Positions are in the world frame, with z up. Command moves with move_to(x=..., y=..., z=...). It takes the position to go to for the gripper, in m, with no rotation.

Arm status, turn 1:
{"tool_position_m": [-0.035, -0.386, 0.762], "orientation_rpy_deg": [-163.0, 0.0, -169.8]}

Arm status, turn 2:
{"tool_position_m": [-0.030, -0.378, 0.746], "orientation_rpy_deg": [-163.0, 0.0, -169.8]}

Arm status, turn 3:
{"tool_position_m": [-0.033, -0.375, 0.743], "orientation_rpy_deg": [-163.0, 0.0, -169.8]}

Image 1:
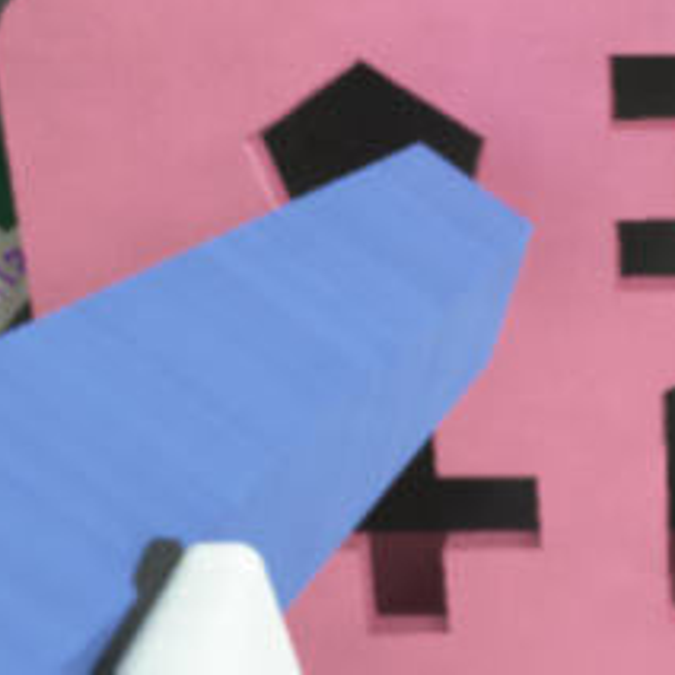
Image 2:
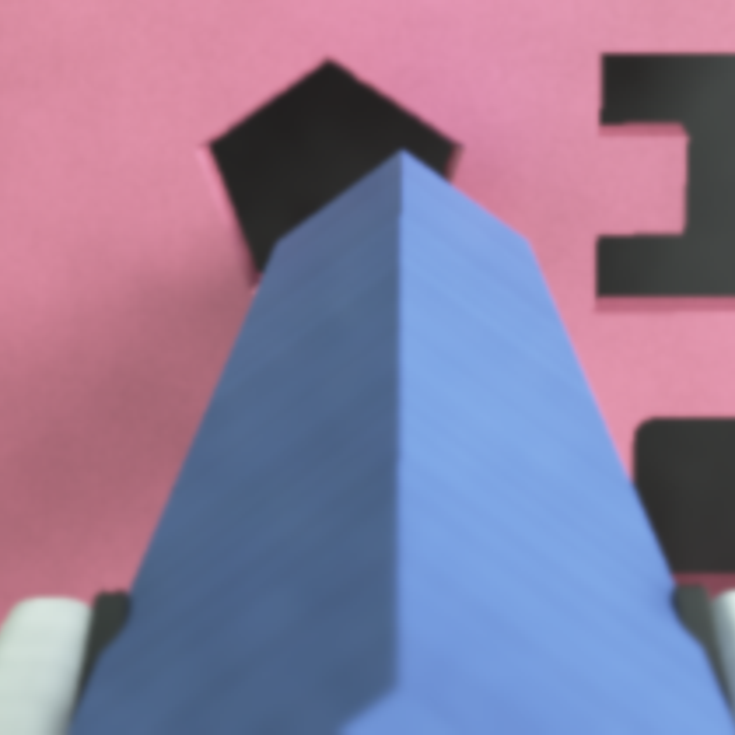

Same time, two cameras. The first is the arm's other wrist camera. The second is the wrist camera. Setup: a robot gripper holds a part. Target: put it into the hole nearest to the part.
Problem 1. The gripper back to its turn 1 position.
move_to(x=-0.035, y=-0.386, z=0.762)
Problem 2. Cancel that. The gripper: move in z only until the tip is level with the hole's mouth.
move_to(x=-0.033, y=-0.375, z=0.734)
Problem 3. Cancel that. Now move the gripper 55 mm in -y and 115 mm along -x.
move_to(x=-0.148, y=-0.430, z=0.743)
